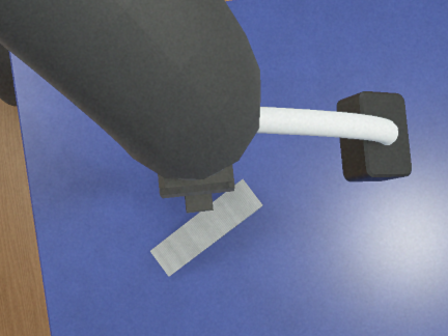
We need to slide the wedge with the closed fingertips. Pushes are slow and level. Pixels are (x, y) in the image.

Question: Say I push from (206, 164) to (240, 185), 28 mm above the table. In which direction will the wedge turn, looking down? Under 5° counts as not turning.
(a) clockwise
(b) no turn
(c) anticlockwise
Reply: a
